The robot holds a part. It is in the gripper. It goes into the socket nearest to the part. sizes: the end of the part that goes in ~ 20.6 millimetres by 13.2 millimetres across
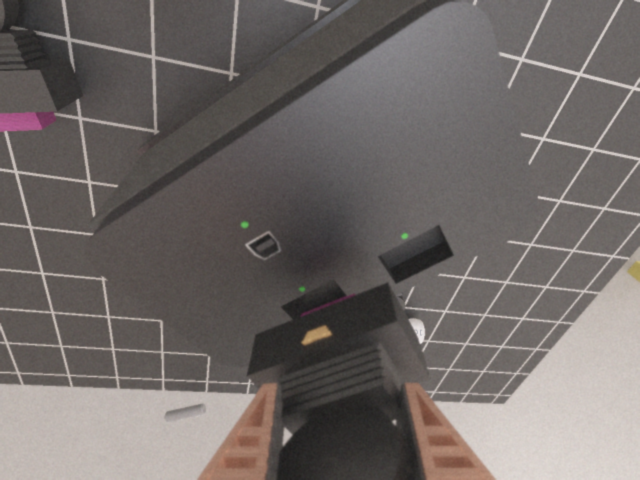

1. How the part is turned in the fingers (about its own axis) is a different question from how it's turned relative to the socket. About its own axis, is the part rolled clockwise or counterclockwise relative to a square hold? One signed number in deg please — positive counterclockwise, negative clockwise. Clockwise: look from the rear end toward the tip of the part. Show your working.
Across its tip, its midline runs from [311, 325] to [361, 305]
Square in the fingers, that would run from [307, 316] to [364, 315]
So it's rolled about 27° counterclockwise
Answer: +27
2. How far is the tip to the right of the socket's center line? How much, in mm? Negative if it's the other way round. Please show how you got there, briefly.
Tip at [336, 315], socket at [317, 305]
Gap along the axis ≈ 12.2 mm
Pushed straight in, it lands at [331, 291]
Its miss has a component of 16.2 px right
Scale that way ≈ 2.64 px/mm
Offset = 16.2 / 2.64 = 6.1 mm
Answer: +6.1
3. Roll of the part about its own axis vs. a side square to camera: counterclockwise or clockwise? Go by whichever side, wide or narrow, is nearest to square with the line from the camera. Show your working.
Across its tip, its midline runs from [311, 325] to [361, 305]
Square to the camera, that would run from [307, 316] to [364, 314]
So it's rolled about 25° counterclockwise
Answer: counterclockwise
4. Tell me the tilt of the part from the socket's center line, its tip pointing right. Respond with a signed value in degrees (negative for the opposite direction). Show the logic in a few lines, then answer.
Tip at [336, 315]
50 mm back along its center line: [342, 467]
If it were straight, that would be at [363, 472]
The difference has a component of 20.0 px left
At about 4.29 px/mm, that's 20.0 / 4.29 = 4.7 mm
Its rear end leans asin(4.7 / 50) = 5° that way, so its tip points right
Answer: +5
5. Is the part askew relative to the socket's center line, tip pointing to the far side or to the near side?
far side
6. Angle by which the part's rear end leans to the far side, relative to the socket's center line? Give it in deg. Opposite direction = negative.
-4
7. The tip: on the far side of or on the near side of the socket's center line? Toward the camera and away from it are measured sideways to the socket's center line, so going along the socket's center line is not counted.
near side
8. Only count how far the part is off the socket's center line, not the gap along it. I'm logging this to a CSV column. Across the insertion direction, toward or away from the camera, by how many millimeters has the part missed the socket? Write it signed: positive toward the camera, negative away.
6.1
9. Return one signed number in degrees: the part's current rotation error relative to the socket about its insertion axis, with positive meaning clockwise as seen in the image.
3
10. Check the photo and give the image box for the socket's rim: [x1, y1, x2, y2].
[280, 279, 354, 329]
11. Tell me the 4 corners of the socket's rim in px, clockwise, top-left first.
[280, 306], [333, 279], [354, 304], [302, 329]
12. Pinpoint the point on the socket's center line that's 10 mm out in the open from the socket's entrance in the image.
[320, 325]
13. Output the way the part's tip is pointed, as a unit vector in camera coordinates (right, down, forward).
[0.01, -0.53, 0.85]
